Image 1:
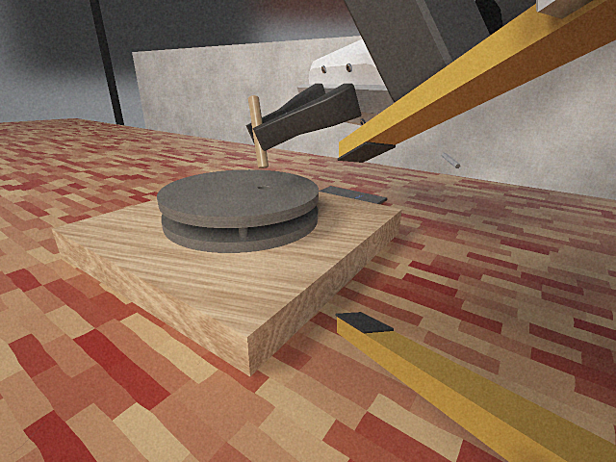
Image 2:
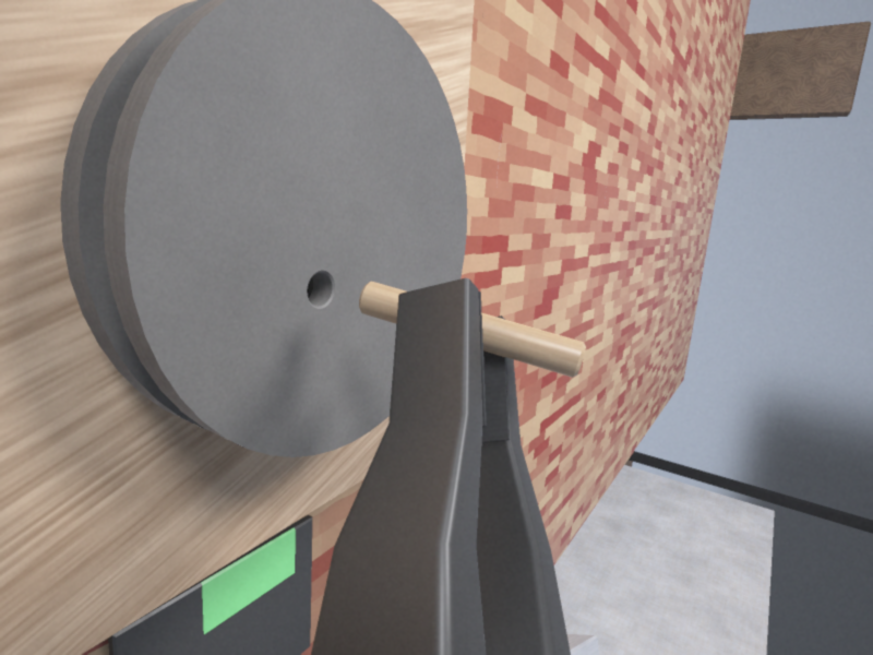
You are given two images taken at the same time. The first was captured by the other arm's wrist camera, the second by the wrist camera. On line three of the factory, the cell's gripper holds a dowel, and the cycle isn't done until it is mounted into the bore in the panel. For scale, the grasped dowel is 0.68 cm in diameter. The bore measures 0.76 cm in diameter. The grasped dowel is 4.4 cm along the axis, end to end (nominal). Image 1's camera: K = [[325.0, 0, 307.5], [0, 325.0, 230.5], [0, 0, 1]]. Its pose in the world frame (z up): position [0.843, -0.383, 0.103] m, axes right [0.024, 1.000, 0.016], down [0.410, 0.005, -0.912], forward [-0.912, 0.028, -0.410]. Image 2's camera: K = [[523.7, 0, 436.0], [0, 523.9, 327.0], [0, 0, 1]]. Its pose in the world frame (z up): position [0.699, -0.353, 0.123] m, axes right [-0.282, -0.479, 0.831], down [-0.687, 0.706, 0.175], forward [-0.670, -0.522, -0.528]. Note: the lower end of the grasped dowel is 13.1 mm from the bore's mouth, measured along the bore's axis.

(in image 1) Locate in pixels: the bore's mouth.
x=263, y=187
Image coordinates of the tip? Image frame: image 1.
x=263, y=167
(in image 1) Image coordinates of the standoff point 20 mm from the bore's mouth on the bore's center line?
x=262, y=156
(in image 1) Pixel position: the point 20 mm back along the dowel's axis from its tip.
x=258, y=136
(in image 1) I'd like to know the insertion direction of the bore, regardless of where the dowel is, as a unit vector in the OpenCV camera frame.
[-0.02, 0.91, 0.41]
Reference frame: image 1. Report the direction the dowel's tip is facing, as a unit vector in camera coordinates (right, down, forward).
[0.13, 0.99, 0.11]
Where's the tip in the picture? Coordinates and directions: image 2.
x=364, y=296
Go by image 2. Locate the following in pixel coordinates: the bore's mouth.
x=321, y=289
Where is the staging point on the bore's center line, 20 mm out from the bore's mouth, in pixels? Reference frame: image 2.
x=393, y=303
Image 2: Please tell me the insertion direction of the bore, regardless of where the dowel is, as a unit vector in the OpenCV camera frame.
[-0.83, -0.17, 0.53]
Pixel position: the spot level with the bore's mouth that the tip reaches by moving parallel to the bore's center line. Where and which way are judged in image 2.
x=318, y=288
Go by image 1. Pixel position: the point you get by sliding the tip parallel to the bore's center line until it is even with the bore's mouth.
x=264, y=187
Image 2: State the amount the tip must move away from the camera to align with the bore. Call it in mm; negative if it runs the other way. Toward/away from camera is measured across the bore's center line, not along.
+1
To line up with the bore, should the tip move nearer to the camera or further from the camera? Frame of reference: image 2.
Further
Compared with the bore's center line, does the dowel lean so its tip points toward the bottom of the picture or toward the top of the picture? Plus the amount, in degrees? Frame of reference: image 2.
Up, 5.4°
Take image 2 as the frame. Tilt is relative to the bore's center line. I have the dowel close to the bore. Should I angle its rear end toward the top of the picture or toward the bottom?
Top
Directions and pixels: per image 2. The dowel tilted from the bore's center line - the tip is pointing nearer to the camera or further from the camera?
Nearer
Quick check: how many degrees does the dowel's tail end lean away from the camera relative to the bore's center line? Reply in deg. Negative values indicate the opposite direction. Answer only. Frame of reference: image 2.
+19.2
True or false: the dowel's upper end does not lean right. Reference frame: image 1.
true
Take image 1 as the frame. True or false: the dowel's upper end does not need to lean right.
false
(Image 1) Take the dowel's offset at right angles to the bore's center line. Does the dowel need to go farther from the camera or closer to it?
Farther from the camera, by 1 mm.
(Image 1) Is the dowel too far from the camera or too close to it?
Too close to the camera, by 1 mm.
